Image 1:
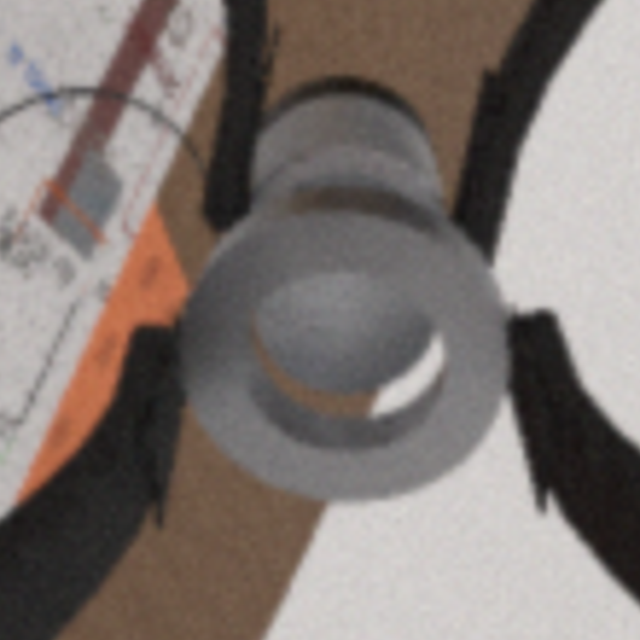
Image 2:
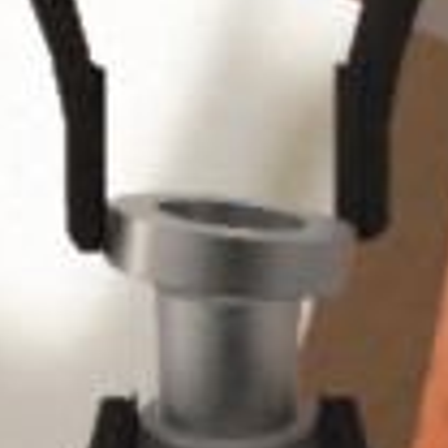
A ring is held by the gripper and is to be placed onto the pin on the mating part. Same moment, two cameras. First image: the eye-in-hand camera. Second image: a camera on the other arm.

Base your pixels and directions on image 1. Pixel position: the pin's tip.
(347, 315)
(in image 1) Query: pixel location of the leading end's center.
(349, 332)
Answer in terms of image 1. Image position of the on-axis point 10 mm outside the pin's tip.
(349, 355)
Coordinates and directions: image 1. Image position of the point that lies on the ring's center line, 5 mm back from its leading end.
(344, 352)
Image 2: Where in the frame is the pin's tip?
(228, 285)
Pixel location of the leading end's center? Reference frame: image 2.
(225, 268)
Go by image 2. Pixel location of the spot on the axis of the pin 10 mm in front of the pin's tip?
(228, 218)
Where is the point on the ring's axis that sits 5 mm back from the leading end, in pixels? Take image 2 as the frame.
(229, 235)
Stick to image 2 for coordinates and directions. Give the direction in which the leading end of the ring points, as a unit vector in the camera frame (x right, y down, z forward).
[-0.12, 0.99, 0.07]
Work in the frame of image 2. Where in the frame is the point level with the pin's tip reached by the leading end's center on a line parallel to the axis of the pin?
(225, 284)
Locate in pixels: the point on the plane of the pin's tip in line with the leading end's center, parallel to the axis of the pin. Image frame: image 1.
(348, 323)
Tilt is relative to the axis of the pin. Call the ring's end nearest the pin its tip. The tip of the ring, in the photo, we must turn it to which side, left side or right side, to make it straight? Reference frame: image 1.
left
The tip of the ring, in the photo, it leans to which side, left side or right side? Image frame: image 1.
right
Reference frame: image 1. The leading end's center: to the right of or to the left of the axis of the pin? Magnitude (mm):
0.1 mm right
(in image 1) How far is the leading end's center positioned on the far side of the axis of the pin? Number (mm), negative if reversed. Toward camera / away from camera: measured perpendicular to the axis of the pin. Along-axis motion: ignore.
+1.1
